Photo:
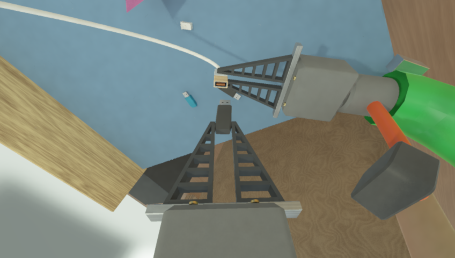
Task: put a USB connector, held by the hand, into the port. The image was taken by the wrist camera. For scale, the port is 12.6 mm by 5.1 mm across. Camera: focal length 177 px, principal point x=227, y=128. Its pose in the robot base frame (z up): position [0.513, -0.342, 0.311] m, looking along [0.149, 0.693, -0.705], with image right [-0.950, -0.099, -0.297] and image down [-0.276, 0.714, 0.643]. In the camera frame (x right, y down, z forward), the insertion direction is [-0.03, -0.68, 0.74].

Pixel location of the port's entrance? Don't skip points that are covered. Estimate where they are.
x=220, y=84
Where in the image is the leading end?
x=225, y=101
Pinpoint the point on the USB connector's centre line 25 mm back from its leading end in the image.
x=224, y=114
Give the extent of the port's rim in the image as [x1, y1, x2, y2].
[215, 81, 226, 86]
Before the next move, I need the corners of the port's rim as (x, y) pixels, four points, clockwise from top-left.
x=215, y=81, x=226, y=82, x=226, y=86, x=215, y=85
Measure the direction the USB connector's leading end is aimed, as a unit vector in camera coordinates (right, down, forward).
[0.04, -0.67, 0.74]
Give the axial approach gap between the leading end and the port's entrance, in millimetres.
11.7 mm
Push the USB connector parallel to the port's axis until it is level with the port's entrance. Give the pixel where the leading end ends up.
x=225, y=95
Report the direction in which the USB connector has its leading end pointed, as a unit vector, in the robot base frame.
[0.26, 0.03, -0.97]
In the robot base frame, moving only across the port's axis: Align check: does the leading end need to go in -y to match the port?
yes
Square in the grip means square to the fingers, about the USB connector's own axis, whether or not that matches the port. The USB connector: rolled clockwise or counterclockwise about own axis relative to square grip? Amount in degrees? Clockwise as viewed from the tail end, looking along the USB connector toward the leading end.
0.0°
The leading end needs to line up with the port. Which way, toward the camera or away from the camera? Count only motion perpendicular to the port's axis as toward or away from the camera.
toward
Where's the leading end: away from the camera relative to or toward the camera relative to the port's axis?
away
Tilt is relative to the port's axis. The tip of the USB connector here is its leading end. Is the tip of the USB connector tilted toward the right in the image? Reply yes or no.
yes
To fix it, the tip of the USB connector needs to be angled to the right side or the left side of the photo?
It needs to be angled to the left side.
